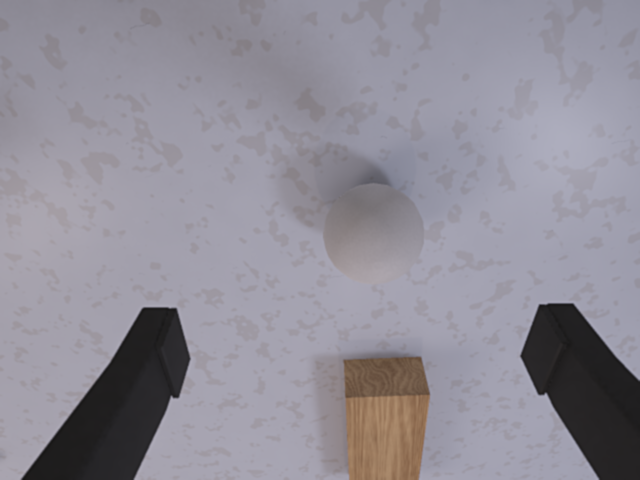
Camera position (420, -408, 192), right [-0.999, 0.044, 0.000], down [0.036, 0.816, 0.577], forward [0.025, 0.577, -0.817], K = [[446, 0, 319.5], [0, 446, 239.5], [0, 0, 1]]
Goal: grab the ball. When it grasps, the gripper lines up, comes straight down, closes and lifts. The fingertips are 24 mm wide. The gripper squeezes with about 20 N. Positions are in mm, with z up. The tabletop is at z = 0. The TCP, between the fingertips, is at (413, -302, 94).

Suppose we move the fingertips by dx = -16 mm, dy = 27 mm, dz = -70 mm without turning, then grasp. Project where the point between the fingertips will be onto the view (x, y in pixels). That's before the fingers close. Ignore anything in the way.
(379, 261)

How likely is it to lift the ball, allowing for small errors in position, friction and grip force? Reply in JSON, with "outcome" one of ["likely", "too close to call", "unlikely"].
{"outcome": "likely"}
